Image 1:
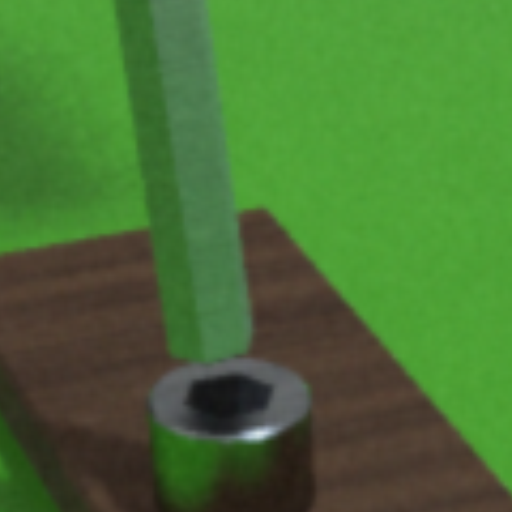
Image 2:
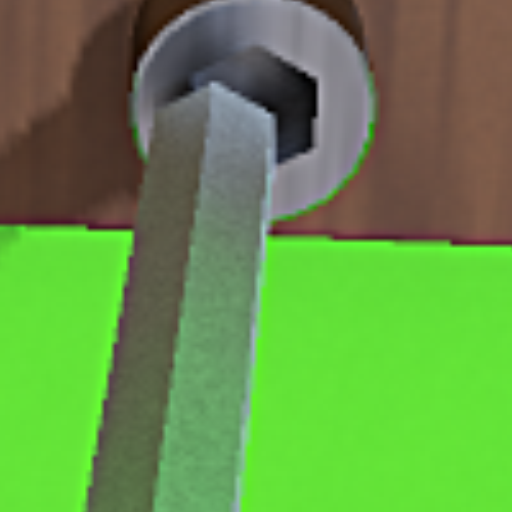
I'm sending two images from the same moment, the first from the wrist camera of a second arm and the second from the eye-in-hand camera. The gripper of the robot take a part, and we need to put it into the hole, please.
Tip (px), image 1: [212, 348]
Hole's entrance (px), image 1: [229, 395]
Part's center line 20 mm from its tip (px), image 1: [183, 151]
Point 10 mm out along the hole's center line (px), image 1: [223, 302]
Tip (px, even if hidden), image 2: [214, 140]
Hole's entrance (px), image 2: [253, 111]
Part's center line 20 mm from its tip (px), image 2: [195, 281]
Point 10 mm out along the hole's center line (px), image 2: [258, 168]
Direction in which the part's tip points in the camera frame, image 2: [0.12, -0.33, 0.94]
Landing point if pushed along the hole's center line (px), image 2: [213, 118]
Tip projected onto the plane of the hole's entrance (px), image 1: [214, 384]
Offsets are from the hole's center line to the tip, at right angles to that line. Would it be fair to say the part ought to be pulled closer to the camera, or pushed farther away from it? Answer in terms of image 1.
pulled
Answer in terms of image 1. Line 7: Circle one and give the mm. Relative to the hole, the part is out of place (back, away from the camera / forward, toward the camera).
Back, away from the camera, 2 mm
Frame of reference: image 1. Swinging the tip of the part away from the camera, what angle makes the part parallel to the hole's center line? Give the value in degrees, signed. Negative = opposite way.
3
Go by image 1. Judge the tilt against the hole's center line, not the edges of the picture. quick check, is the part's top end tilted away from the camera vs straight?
yes
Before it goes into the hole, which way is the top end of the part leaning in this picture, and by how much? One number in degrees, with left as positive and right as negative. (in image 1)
5°
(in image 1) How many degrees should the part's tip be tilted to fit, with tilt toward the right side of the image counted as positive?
-5°
